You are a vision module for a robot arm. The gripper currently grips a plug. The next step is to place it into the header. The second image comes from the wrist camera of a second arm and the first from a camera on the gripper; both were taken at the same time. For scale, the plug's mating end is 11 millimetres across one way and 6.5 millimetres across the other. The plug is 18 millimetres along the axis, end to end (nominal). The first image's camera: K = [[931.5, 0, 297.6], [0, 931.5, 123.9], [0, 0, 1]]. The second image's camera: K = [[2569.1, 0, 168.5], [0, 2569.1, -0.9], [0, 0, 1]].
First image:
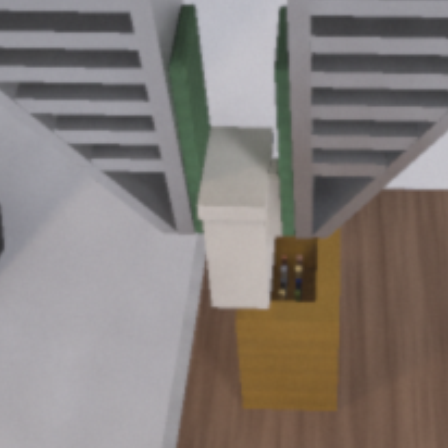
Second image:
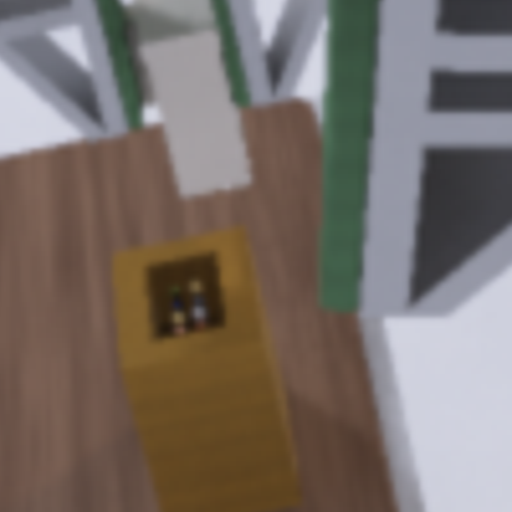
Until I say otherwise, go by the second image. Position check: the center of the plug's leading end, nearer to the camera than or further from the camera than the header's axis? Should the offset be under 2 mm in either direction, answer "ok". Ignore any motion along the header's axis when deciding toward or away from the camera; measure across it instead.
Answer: further
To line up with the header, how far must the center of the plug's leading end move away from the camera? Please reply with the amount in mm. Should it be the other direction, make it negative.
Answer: -8
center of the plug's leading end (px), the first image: x=244, y=272
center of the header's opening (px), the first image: x=290, y=267
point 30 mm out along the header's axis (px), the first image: x=286, y=89
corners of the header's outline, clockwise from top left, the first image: x=267, y=234, x=318, y=235, x=315, y=302, x=261, y=300
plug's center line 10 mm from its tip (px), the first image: x=240, y=214
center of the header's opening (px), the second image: x=184, y=295
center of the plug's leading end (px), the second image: x=212, y=159
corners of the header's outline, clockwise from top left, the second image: x=144, y=265, x=216, y=250, x=226, y=326, x=151, y=341
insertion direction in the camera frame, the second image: [0.21, 0.83, 0.51]
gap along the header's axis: 9 mm
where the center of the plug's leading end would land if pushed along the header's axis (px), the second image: x=229, y=231
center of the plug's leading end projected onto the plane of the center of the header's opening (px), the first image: x=248, y=316
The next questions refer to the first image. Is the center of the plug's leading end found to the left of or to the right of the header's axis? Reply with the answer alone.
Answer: left
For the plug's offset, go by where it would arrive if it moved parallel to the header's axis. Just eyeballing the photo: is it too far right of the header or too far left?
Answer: It's too far left.
